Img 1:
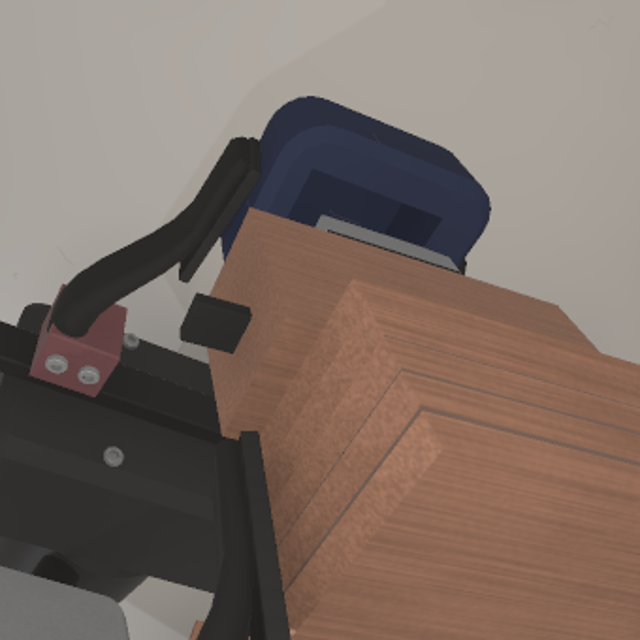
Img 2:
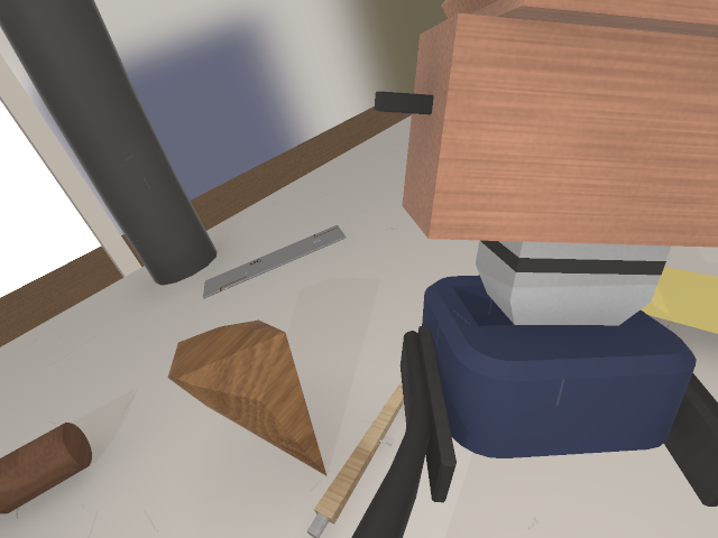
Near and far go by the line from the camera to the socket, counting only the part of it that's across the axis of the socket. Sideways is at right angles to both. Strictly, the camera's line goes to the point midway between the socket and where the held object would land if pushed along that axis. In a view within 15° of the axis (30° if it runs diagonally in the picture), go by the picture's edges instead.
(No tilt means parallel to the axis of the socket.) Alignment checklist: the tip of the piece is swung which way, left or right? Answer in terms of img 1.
left
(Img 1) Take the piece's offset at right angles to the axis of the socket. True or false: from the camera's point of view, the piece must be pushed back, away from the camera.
False
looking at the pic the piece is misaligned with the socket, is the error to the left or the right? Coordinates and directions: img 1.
to the left
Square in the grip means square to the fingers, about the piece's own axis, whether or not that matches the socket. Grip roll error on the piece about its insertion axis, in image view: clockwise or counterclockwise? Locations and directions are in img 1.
clockwise
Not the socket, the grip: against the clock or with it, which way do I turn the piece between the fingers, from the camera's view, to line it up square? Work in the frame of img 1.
against
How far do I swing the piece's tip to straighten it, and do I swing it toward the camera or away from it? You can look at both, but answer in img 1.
2°, away from the camera
